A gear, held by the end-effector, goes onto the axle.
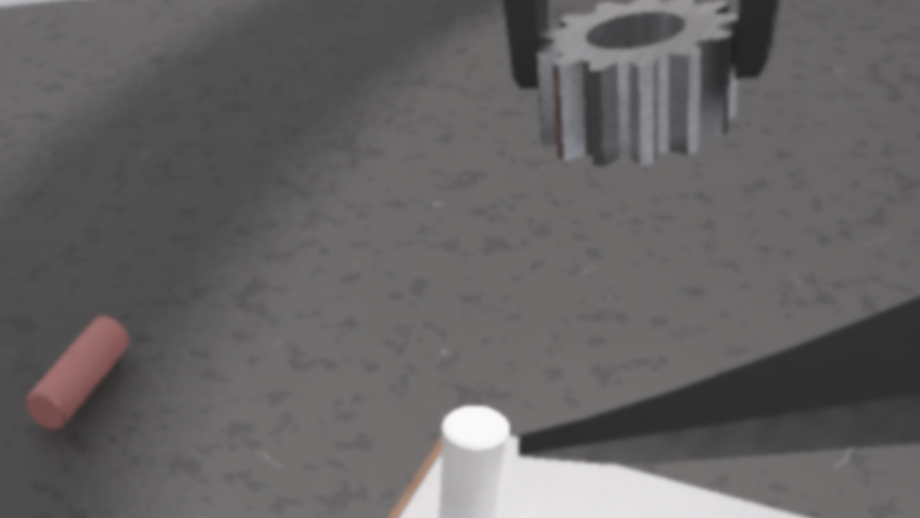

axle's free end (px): (476, 424)
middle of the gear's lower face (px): (635, 124)
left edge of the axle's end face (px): (448, 421)
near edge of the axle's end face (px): (472, 442)
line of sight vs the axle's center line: 51 degrees
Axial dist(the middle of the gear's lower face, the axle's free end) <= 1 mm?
no
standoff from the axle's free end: 58.0 mm
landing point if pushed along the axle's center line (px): (580, 444)
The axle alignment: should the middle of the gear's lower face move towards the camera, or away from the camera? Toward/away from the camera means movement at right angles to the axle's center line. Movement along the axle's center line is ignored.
away
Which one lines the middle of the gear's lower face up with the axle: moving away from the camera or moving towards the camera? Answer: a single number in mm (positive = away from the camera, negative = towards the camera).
+2.5
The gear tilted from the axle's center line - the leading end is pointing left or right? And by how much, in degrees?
9 degrees right
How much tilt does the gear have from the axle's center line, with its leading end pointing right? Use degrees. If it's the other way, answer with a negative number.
+9
